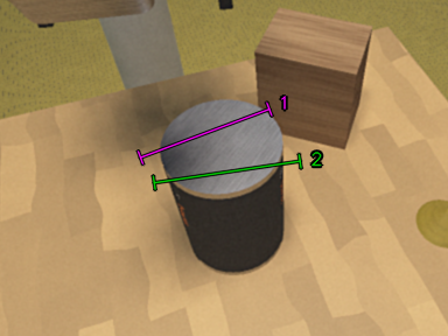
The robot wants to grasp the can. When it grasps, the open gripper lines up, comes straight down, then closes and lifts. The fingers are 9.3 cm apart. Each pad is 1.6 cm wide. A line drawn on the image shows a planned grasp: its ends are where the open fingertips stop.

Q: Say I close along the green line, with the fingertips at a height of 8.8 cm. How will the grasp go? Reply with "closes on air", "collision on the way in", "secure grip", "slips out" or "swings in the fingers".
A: secure grip
